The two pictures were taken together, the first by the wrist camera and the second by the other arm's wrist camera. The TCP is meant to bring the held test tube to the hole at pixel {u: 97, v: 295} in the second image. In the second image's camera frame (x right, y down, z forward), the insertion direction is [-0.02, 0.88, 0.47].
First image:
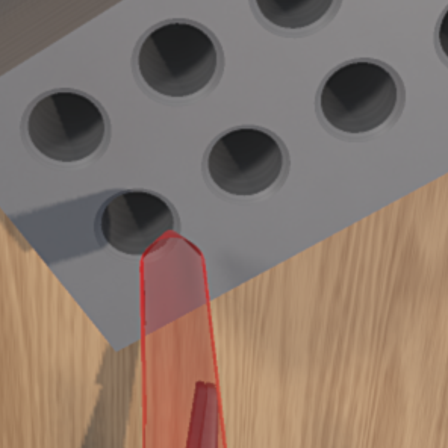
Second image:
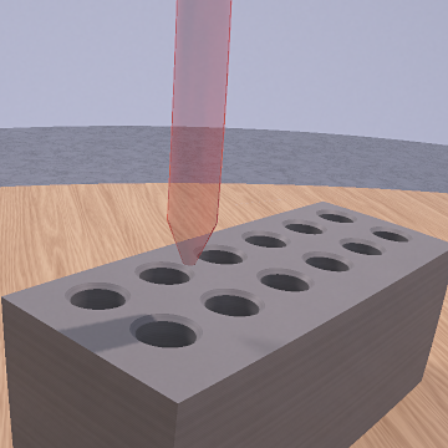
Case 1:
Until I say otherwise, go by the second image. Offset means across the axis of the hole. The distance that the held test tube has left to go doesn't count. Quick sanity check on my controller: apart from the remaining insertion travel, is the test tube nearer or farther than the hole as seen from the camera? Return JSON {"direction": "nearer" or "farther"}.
{"direction": "nearer"}

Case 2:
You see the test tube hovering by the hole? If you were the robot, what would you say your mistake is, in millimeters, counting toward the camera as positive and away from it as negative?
+10.8 mm

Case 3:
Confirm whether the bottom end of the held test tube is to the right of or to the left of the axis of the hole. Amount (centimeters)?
right, 2.22 cm
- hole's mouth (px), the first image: (65, 130)
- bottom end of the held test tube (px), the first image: (170, 236)
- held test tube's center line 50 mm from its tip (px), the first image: (182, 406)
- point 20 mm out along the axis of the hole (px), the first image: (60, 177)
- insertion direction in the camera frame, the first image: [-0.04, -0.47, 0.88]
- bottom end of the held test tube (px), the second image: (189, 263)
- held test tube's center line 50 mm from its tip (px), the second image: (202, 47)
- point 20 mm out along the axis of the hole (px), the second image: (98, 222)
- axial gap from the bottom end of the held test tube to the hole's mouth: 1.43 cm
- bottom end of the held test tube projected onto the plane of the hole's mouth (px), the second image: (184, 317)
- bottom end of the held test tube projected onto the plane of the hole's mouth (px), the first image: (168, 200)

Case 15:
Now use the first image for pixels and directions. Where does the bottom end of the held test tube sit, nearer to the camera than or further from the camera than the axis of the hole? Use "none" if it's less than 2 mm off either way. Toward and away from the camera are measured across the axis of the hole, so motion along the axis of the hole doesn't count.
further

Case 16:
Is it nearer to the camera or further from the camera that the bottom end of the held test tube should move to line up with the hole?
nearer
